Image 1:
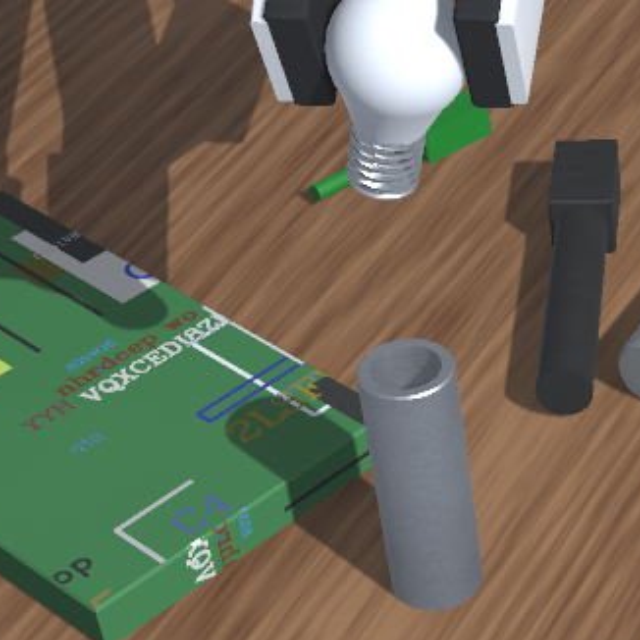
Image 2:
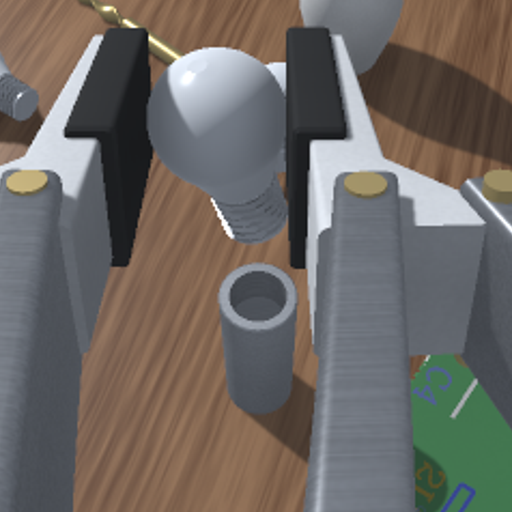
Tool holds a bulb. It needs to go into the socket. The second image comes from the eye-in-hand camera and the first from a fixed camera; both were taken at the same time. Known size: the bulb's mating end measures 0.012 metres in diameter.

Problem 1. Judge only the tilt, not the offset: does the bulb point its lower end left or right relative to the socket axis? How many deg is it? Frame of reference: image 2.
14° right
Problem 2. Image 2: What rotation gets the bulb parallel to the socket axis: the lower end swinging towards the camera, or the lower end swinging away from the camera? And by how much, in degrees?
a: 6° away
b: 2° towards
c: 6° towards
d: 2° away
a
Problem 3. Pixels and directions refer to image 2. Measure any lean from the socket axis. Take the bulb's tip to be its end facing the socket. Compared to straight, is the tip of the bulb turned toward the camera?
Yes
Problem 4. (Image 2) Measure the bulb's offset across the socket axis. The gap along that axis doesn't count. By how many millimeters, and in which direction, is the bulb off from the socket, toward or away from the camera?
3.9 mm toward the camera
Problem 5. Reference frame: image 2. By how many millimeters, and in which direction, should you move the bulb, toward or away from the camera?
3.9 mm away from the camera
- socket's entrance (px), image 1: [405, 367]
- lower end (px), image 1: [382, 177]
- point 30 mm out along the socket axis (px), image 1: [383, 221]
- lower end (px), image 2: [257, 219]
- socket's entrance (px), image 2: [258, 295]
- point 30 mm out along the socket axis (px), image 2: [257, 219]
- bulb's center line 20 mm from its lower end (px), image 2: [226, 142]
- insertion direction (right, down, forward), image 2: [0.00, 0.68, 0.73]
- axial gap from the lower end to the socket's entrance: 35.9 mm
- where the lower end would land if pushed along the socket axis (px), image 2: [258, 311]
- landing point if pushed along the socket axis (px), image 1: [408, 353]
